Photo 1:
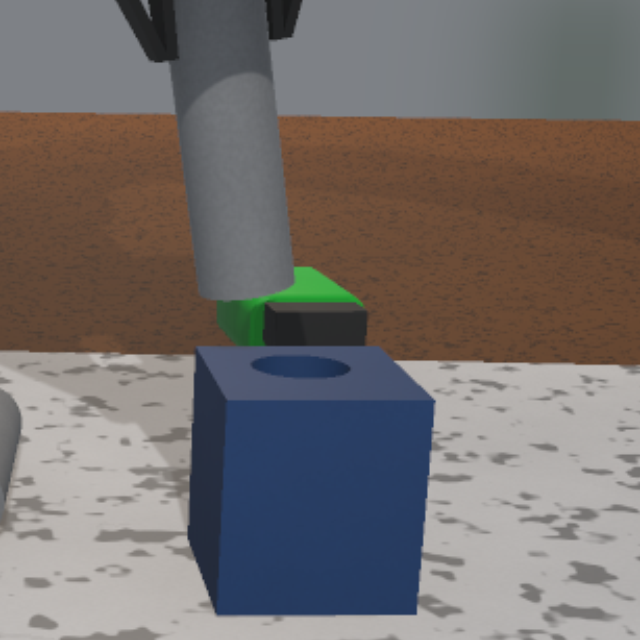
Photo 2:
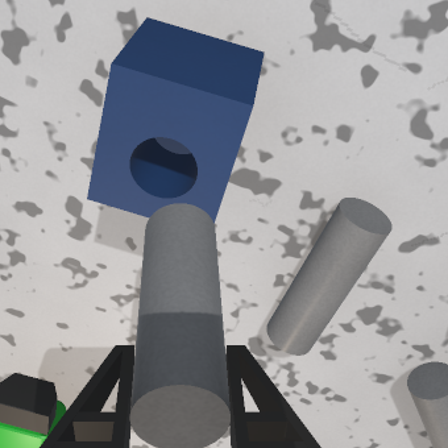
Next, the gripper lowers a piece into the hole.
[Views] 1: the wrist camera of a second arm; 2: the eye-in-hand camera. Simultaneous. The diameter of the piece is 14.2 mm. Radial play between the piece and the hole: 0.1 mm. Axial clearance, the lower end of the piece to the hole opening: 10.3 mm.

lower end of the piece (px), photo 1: [246, 286]
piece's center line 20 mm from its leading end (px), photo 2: [180, 298]
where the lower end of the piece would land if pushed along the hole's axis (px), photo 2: [188, 206]
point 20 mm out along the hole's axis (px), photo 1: [309, 228]
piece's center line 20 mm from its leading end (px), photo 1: [230, 151]
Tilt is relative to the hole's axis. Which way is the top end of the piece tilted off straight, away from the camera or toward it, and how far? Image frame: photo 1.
Toward the camera, 4 degrees
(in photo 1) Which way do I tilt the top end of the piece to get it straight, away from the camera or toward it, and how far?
Away from the camera, 4 degrees
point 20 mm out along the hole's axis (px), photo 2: [141, 221]
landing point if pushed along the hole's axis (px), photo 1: [243, 354]
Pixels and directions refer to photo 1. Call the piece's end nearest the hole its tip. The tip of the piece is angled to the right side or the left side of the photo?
It is angled to the right side.
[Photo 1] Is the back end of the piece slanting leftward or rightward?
It slants leftward.
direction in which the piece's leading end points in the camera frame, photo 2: [0.00, -0.56, 0.83]
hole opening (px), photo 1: [300, 366]
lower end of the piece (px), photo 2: [180, 233]
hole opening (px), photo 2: [163, 168]
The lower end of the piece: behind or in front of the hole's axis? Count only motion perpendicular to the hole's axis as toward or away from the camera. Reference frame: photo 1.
behind
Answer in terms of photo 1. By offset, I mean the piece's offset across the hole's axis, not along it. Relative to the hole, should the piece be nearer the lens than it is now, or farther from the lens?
Nearer
